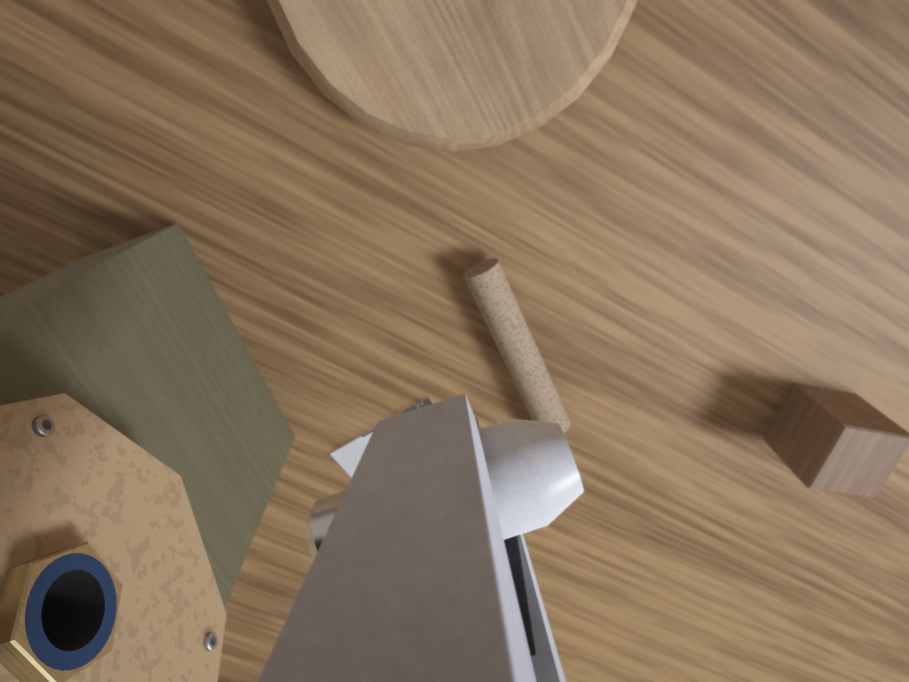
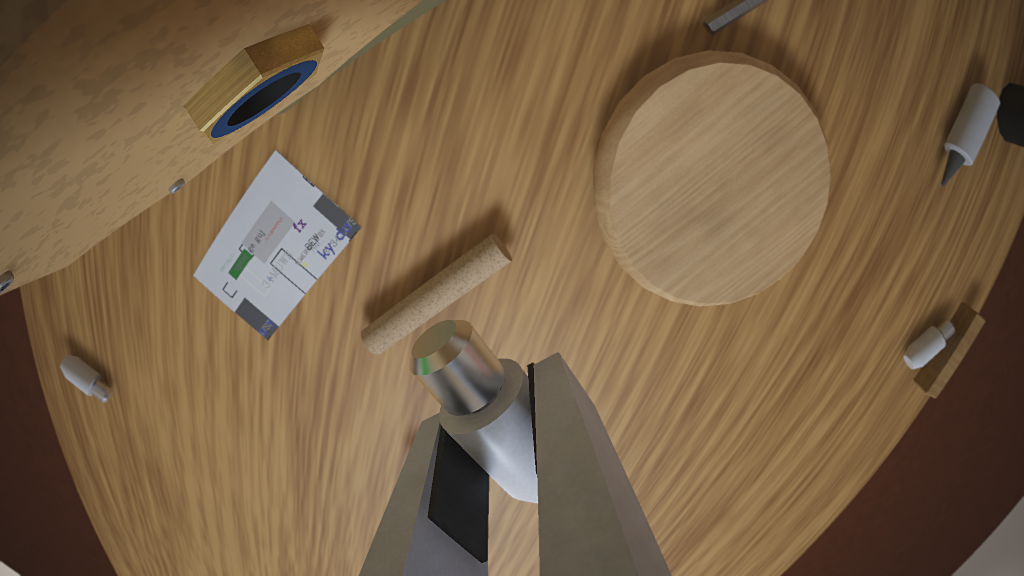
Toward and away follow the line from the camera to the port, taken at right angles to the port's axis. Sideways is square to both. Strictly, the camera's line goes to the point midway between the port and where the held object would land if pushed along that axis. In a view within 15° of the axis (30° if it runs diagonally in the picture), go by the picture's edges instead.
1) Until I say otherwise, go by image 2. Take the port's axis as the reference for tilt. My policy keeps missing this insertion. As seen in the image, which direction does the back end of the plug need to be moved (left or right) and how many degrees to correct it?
Left, 2 degrees
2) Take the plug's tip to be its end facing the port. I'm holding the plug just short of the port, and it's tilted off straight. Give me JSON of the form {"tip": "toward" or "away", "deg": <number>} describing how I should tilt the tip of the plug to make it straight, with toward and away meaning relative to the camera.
{"tip": "away", "deg": 3}
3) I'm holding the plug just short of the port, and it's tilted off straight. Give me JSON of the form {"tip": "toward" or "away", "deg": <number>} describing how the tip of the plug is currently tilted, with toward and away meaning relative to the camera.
{"tip": "toward", "deg": 3}
